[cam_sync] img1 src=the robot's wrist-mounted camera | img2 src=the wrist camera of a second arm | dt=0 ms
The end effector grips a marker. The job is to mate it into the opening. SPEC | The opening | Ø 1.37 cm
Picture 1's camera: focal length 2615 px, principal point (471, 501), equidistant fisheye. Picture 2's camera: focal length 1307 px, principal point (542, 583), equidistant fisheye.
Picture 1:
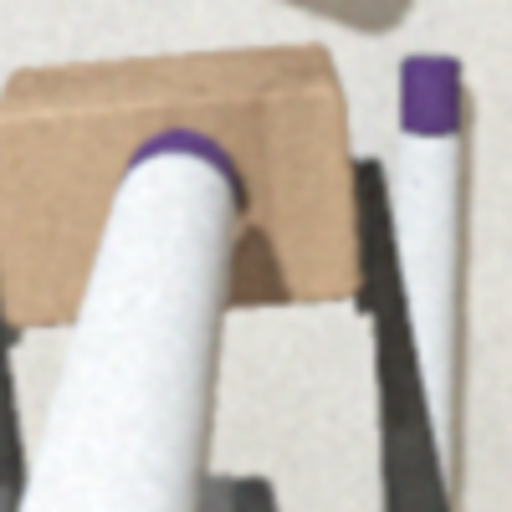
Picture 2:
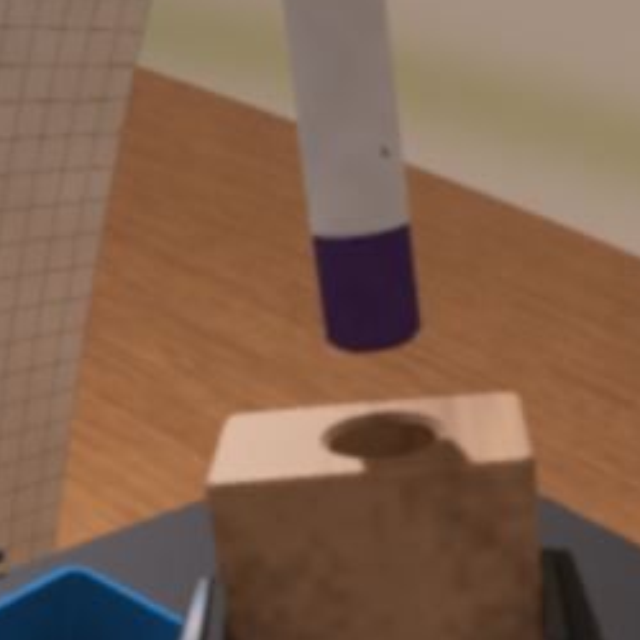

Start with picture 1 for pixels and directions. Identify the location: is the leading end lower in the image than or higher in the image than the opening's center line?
higher
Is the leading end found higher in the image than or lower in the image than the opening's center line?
higher
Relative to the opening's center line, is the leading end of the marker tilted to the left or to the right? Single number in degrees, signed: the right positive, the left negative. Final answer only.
2
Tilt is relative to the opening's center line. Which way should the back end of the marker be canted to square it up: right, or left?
It should be canted right.
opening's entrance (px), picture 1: (187, 209)
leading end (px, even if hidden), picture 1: (181, 183)
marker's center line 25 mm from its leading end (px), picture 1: (170, 237)
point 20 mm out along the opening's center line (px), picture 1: (186, 251)
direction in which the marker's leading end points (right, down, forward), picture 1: [-0.06, -0.32, 0.94]
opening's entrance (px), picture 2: (382, 433)
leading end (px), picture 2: (374, 339)
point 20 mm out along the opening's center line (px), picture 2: (368, 278)
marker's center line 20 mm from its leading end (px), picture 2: (355, 184)
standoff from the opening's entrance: 11 mm
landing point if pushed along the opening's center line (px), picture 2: (381, 419)
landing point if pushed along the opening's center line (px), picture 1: (181, 163)
